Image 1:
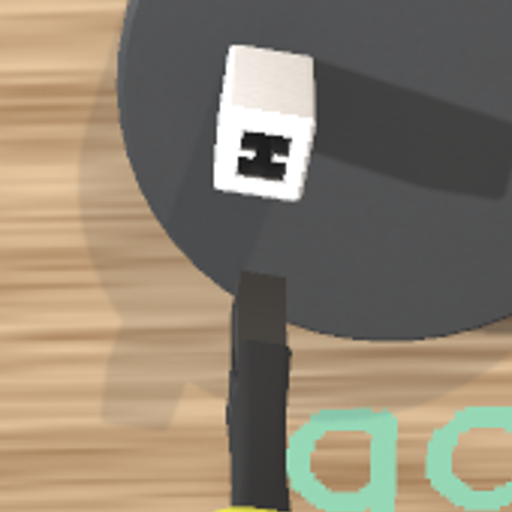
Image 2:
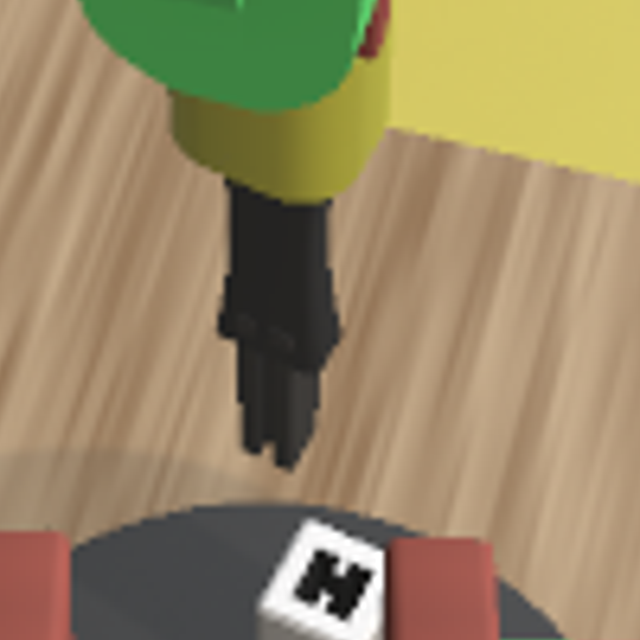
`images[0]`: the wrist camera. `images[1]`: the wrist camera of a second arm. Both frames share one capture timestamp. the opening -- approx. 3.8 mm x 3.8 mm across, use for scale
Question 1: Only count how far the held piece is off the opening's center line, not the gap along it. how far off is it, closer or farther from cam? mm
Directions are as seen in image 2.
farther, 1.2 mm

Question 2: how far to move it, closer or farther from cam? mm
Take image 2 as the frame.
closer, 1.2 mm
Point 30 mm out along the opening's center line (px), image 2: x=342, y=333
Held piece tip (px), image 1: x=258, y=293

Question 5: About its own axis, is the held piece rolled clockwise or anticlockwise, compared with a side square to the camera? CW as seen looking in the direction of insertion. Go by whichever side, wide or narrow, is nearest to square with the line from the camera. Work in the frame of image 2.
Clockwise
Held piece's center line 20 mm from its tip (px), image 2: x=278, y=262
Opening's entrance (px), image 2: x=332, y=584
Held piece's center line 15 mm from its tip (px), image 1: x=258, y=402
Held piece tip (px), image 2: x=278, y=440
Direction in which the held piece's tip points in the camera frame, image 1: [0.00, -0.60, 0.80]

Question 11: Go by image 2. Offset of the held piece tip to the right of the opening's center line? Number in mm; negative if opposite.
-3.6

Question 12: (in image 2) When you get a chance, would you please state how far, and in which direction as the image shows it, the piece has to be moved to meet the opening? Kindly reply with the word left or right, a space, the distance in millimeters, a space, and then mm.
right 3.6 mm
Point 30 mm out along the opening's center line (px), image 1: x=258, y=348
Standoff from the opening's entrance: 15.8 mm
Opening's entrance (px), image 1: x=263, y=156
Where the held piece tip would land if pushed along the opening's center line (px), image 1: x=260, y=199

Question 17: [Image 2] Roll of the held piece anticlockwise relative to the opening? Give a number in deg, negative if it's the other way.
-1

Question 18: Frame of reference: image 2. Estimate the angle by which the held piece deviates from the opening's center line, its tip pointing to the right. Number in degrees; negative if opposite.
0
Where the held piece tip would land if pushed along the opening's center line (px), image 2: x=276, y=565

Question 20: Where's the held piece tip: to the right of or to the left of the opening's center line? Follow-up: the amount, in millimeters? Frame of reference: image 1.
0.2 mm left
